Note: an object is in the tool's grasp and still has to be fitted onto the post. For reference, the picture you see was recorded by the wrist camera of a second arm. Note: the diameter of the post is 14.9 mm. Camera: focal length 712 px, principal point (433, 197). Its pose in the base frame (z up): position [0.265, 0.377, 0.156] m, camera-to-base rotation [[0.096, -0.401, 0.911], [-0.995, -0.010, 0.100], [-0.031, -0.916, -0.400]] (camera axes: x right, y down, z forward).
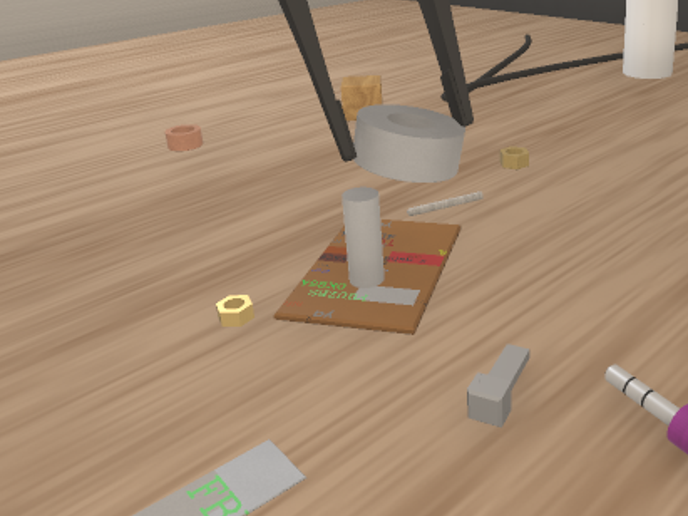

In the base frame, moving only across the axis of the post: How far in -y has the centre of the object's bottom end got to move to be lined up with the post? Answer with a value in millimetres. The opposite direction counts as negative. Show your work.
Move right ≈ -19.3 mm, along [0.18, -0.98, 0.00]
Move away from the camera ≈ -13.9 mm, along [0.98, 0.18, 0.00]
y: -19.3 × -0.98 + -13.9 × 0.18 = 16.4 mm
Answer: -16.4
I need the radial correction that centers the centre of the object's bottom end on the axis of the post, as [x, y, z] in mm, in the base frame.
[-17.2, 16.4, 0.0]
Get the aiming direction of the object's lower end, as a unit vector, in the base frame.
[-0.05, 0.19, -0.98]
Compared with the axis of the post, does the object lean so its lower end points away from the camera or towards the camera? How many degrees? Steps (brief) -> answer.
Lower end at (405, 162)
10 mm back along its center line: (408, 140)
If it were straight, that would be at (404, 140)
The difference has a component of 0.1 px away from the camera
At about 0.79 px/mm, that's 0.1 / 0.79 = 0.1 mm
Its upper end leans asin(0.1 / 10) = 1° that way, so its lower end points towards the camera
Answer: 1 degree towards
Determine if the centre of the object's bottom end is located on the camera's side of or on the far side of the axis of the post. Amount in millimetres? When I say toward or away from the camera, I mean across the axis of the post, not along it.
13.9 mm to the far side
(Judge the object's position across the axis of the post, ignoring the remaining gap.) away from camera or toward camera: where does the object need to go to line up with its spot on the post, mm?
toward camera, 13.9 mm
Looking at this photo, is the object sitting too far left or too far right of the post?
It's sitting too far right.
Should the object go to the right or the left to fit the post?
It should go to the left.
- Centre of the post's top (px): (360, 194)
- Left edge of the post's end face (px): (341, 195)
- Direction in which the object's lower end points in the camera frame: [-0.16, 0.92, 0.37]
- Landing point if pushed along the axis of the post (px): (405, 178)
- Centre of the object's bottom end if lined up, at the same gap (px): (359, 177)
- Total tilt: 11 degrees
